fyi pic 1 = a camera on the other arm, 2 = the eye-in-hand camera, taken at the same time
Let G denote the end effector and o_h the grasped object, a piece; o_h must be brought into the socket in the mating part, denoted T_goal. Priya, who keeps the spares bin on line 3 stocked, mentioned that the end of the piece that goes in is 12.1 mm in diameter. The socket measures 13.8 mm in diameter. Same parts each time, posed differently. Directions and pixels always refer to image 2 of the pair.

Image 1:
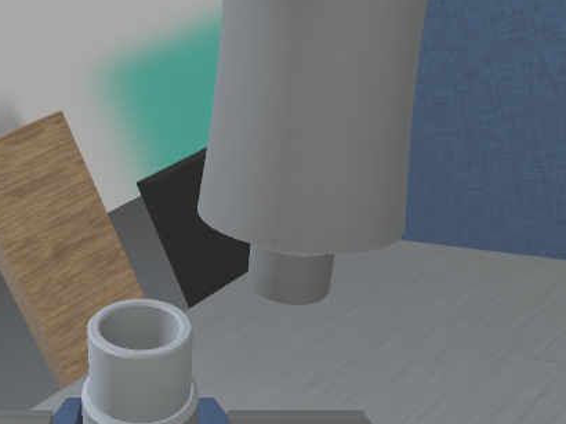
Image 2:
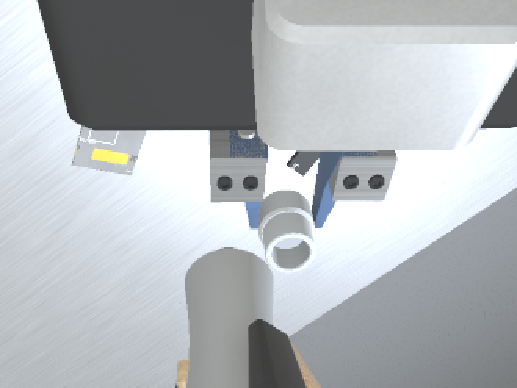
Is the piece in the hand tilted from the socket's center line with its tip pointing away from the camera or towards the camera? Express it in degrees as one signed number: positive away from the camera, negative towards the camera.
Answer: 0
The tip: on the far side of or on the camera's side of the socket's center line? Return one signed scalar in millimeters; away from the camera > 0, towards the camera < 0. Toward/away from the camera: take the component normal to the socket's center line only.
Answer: -8.8

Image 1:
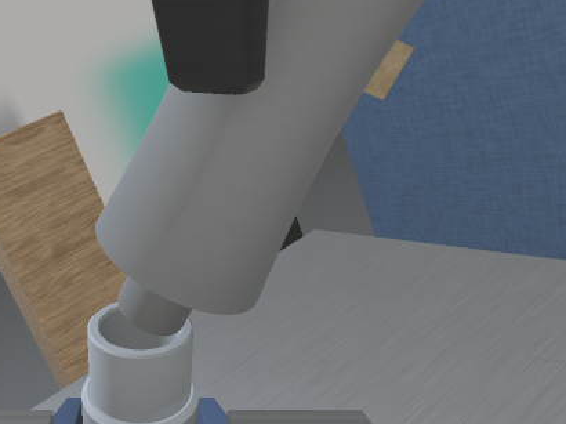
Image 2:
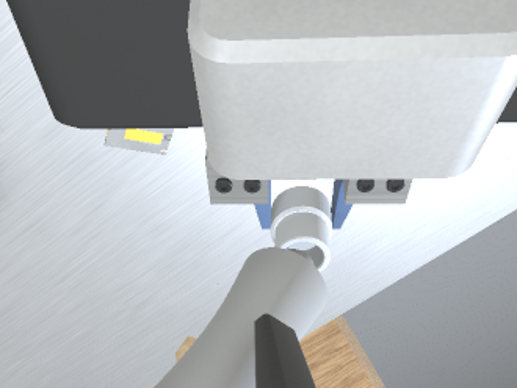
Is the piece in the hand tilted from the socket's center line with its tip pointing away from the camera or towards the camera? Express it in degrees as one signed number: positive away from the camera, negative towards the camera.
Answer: 6

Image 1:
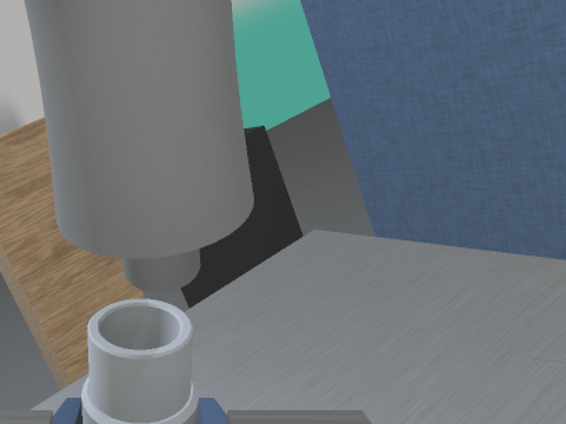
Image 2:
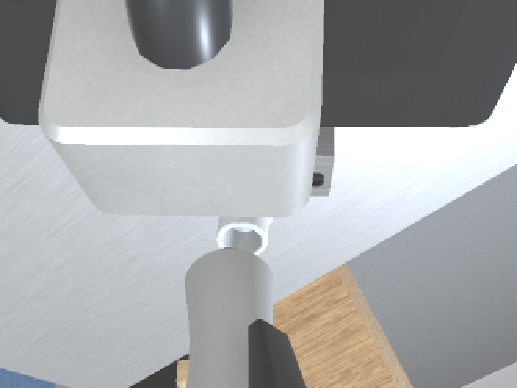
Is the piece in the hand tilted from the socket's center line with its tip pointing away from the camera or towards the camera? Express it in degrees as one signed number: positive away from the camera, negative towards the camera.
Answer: 10
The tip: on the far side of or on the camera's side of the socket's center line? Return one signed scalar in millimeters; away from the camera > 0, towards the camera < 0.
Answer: -3.1

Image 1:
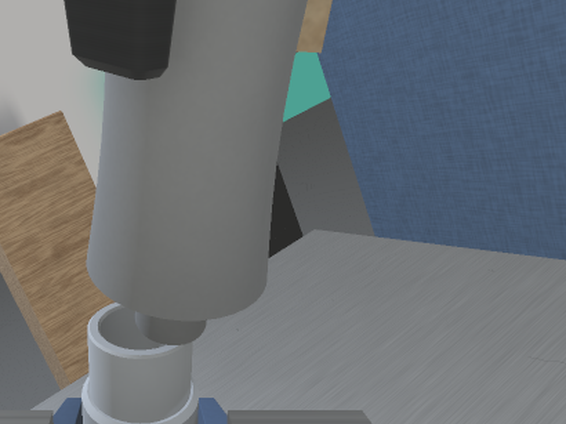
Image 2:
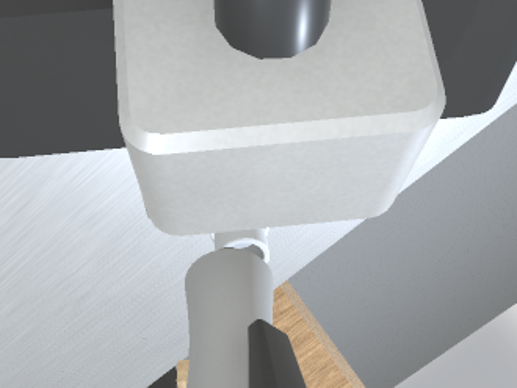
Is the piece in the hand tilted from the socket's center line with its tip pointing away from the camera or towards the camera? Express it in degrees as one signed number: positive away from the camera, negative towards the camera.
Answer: 7
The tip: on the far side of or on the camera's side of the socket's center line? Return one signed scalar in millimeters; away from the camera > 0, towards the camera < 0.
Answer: -1.0

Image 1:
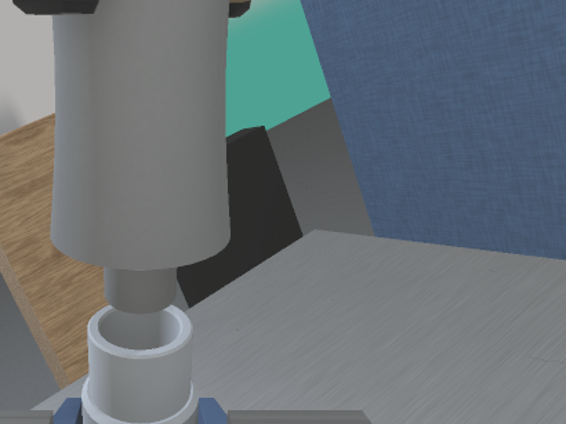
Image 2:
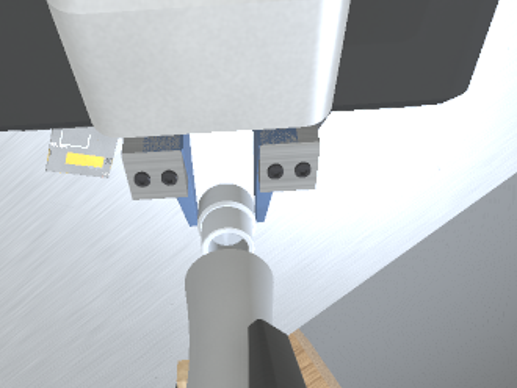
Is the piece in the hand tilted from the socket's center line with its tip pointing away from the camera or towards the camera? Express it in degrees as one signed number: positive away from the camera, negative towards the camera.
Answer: 0
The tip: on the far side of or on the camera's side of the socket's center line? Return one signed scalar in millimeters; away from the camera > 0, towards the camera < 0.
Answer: 0.0
